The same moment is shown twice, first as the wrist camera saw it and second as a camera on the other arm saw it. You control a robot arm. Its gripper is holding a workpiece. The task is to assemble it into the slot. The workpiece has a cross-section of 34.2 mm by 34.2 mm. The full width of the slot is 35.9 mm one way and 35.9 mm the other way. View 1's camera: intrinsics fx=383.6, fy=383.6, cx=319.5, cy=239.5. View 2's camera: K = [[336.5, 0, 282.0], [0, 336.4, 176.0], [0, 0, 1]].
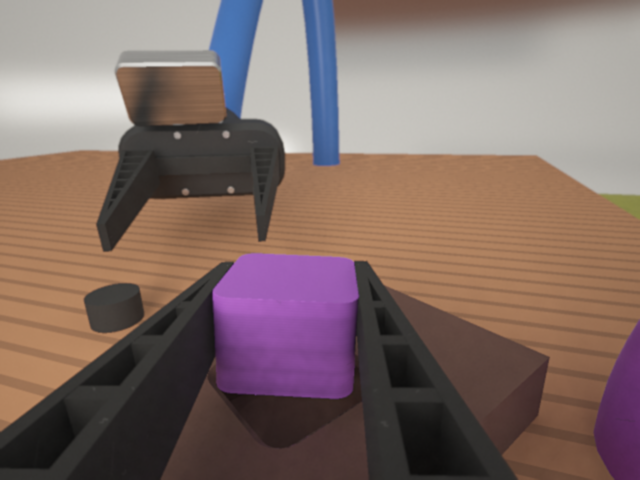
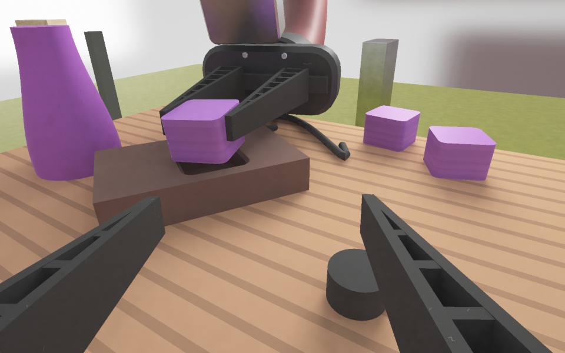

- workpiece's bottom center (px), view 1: (290, 356)
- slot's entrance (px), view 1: (294, 375)
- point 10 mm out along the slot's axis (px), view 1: (292, 345)
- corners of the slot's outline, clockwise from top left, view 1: (208, 370), (306, 327), (384, 379), (274, 450)
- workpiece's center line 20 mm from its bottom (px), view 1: (291, 290)
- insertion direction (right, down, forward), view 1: [0.02, 0.95, 0.32]
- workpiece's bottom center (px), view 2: (209, 149)
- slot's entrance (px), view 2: (210, 157)
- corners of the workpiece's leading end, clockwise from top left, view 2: (169, 161), (197, 136), (247, 138), (225, 164)
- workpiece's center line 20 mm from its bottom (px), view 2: (203, 117)
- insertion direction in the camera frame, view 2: [0.01, 0.89, 0.45]
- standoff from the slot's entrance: 5 mm
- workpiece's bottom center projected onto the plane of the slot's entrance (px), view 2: (210, 157)
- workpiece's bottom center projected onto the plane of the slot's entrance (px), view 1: (291, 372)
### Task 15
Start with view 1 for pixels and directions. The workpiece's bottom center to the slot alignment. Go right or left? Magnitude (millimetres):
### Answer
right, 1 mm
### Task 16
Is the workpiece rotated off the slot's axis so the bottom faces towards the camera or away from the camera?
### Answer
towards
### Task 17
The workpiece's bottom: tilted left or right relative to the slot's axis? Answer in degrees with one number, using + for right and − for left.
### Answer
-4
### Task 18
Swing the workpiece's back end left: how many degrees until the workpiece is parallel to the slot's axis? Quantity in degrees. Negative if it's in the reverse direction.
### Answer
4
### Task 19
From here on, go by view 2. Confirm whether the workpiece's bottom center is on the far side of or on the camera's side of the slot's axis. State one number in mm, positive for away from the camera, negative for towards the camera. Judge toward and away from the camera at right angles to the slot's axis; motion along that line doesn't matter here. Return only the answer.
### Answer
-1
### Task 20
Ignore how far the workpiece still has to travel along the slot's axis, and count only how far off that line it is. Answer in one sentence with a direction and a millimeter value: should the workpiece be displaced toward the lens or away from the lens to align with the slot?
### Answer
It should be displaced 1 mm away from the lens.
